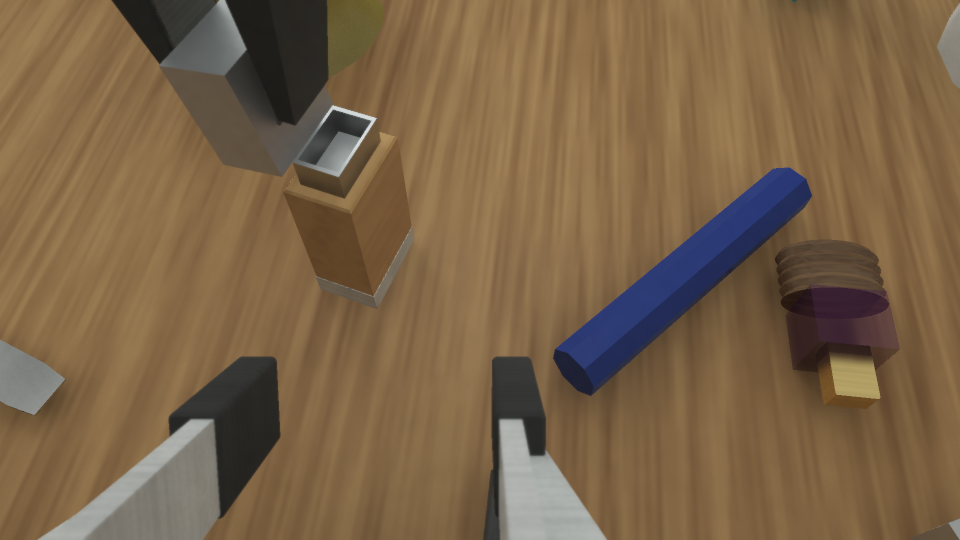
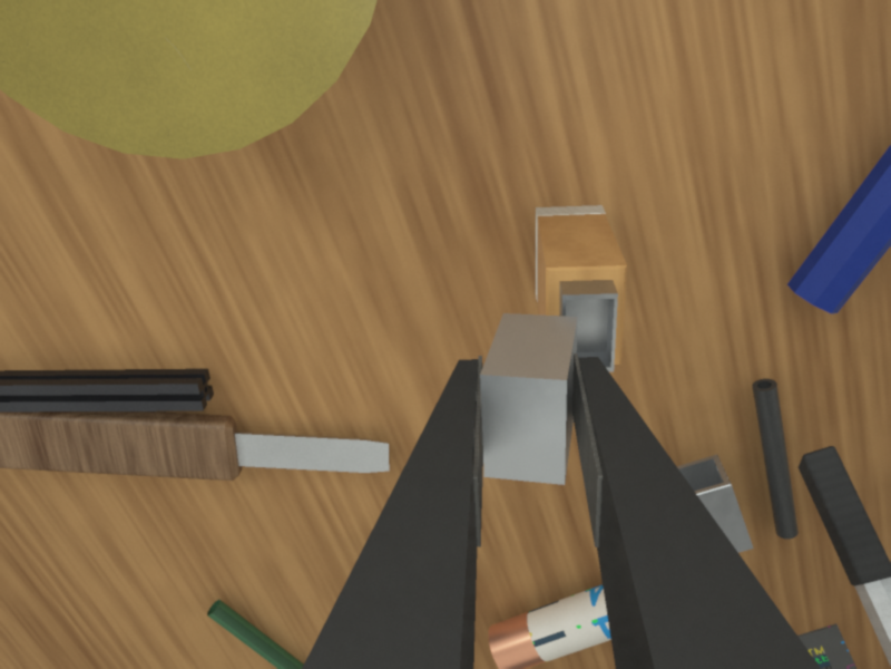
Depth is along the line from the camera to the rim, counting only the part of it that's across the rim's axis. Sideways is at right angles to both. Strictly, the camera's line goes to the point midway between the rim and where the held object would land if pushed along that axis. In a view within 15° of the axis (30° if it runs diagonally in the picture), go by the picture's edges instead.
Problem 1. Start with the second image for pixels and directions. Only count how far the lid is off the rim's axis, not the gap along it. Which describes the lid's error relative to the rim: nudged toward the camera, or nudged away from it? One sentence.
It's nudged away from the camera.
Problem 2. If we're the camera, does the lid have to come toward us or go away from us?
toward us
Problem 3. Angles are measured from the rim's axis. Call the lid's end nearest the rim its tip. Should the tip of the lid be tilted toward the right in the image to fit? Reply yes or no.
no
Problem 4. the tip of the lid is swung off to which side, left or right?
right
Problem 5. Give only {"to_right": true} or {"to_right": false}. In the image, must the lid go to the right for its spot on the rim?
{"to_right": true}
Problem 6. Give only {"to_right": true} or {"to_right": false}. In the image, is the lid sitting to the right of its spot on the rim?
{"to_right": false}
